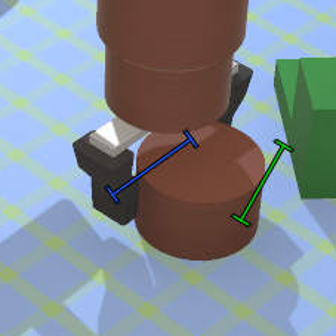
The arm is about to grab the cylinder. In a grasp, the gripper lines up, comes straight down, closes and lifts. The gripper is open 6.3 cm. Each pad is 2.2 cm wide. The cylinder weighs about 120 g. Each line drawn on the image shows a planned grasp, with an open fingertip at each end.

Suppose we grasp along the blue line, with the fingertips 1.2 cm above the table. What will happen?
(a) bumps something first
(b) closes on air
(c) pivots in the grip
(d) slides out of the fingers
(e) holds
d
